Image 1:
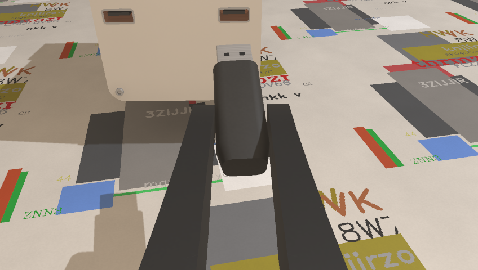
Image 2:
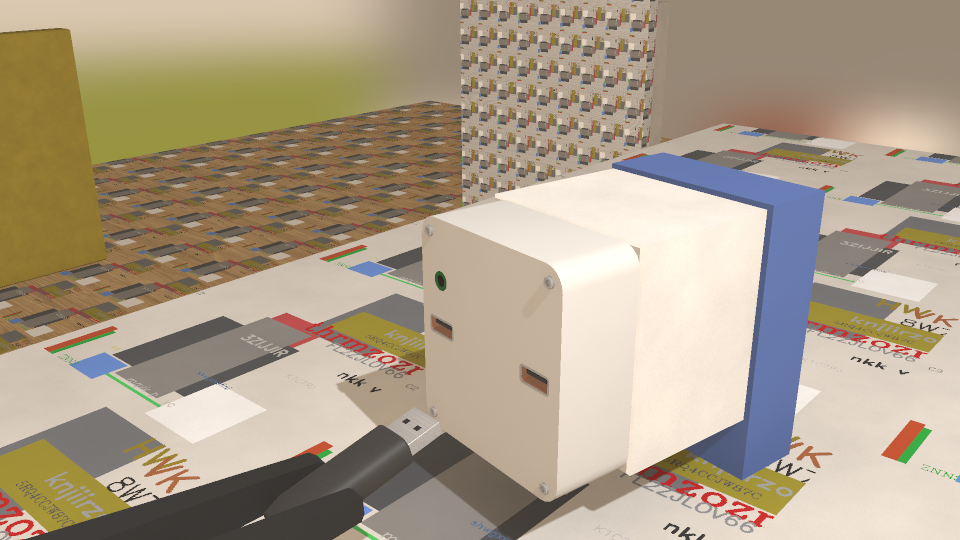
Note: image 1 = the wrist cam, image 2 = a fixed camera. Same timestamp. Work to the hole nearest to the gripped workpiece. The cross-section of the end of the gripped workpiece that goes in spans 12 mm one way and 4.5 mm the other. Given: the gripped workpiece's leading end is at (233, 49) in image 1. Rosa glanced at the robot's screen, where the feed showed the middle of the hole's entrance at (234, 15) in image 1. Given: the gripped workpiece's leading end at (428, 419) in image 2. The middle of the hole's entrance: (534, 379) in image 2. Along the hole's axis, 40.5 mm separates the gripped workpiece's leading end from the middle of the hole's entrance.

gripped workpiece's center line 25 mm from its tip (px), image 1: (238, 97)
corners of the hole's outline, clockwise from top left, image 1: (219, 9), (248, 9), (248, 20), (219, 21)
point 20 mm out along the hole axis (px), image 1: (233, 30)
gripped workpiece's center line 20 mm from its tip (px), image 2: (374, 459)
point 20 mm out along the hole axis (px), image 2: (484, 398)
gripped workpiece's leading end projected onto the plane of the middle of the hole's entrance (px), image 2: (534, 379)
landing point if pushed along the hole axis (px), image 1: (234, 14)
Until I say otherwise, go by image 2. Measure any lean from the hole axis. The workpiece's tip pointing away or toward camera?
toward
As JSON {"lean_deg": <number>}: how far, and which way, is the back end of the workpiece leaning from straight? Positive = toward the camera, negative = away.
{"lean_deg": -5.7}
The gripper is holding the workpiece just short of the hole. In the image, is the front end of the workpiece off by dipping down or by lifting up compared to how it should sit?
up
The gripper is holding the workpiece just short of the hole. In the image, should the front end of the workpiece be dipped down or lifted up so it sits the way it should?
down
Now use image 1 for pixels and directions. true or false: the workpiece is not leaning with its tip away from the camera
true
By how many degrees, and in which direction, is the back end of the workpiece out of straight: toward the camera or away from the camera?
14.9°, away from the camera
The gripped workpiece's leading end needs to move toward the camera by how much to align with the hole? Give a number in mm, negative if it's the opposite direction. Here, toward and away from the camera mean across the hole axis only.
0
